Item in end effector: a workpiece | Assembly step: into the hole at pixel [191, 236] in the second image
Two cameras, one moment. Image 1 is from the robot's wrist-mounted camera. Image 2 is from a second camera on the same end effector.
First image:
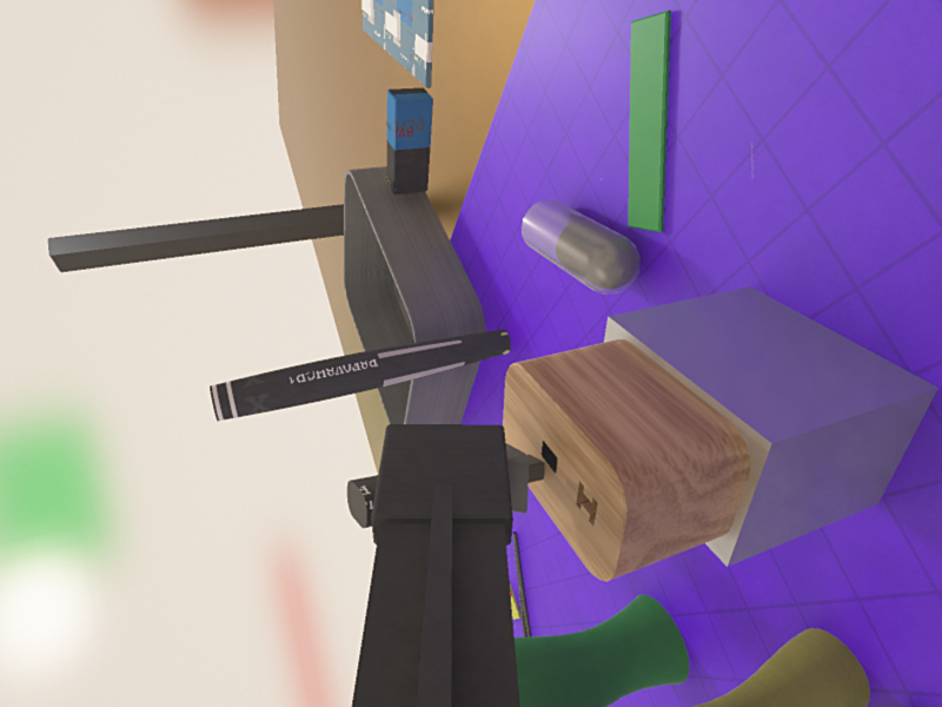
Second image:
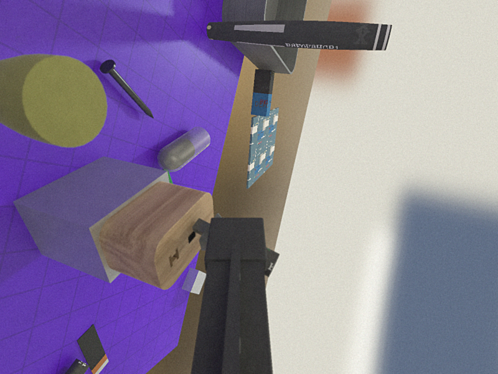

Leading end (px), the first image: [536, 466]
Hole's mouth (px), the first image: [549, 457]
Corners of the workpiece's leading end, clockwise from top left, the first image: [529, 453], [545, 462], [544, 480], [528, 471]
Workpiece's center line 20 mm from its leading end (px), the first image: [459, 482]
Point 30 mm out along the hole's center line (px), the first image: [418, 495]
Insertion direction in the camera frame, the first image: [0.92, -0.20, 0.35]
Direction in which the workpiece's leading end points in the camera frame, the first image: [0.87, -0.08, 0.49]
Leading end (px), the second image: [196, 224]
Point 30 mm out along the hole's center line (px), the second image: [248, 254]
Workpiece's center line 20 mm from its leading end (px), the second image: [231, 242]
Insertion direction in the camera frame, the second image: [-0.93, -0.21, 0.31]
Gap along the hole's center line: 1 mm
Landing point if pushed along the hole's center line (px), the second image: [194, 224]
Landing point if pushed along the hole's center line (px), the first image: [539, 465]
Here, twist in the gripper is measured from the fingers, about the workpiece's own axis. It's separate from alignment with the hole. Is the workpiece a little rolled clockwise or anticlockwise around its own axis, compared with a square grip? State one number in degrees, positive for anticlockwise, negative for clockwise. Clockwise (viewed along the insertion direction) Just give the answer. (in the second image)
18.9
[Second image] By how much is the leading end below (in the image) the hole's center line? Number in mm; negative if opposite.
-6
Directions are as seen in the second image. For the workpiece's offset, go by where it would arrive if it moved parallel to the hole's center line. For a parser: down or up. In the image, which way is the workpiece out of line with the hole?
up
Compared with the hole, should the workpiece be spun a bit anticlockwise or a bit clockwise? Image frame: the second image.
clockwise
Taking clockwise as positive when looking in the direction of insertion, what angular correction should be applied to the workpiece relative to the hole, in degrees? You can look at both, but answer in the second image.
19.2°
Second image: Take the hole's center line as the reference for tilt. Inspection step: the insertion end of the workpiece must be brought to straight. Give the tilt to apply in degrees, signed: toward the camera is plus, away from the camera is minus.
-4.8°
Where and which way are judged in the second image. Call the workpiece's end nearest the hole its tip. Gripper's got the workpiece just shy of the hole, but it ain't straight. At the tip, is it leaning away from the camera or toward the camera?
Toward
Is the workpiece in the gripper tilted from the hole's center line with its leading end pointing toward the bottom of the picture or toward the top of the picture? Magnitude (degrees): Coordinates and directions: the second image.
10.2 degrees up
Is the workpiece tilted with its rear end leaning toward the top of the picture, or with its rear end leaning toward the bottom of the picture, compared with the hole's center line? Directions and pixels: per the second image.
Down
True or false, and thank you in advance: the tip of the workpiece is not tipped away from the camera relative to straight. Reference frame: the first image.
False
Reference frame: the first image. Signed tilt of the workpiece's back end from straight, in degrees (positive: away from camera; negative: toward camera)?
-10.5°
